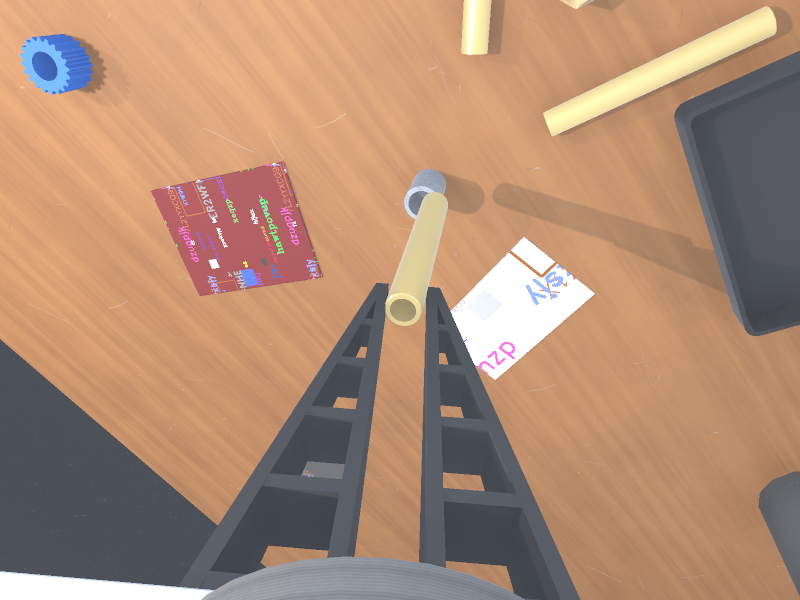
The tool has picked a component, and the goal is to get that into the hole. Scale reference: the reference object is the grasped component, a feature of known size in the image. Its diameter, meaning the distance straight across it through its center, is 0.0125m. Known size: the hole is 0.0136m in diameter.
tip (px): x=435, y=204
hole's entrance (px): x=421, y=203
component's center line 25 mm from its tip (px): x=428, y=224
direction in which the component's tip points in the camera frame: [0.17, -0.51, 0.85]
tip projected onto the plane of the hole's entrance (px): x=438, y=194
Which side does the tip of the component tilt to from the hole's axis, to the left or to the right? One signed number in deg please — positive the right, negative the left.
-1.0
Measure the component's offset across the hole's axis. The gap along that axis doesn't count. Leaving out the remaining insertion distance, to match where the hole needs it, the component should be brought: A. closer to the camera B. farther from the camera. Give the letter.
B
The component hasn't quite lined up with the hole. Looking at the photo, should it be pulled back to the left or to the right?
It should be pulled back to the left.
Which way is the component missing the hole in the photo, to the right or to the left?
It's missing it to the right.
